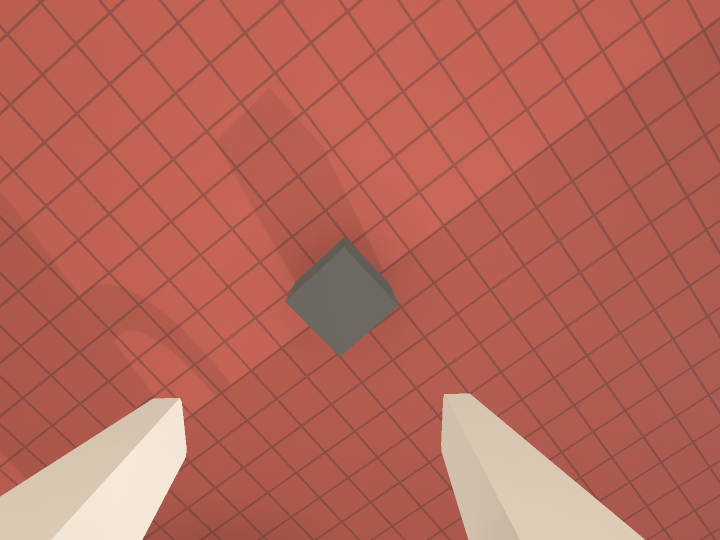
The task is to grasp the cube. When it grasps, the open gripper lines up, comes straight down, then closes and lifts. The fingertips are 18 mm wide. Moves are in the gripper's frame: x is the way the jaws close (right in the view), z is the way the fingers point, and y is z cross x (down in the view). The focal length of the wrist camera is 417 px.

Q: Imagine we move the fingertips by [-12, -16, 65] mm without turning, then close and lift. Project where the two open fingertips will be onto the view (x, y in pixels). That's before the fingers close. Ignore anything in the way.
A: [212, 300] and [381, 298]

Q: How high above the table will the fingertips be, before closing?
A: 21 mm

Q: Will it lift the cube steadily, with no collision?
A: No

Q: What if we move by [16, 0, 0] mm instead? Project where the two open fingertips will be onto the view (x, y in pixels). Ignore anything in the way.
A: [243, 424] and [499, 420]

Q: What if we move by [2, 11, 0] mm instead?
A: [196, 461] and [449, 457]
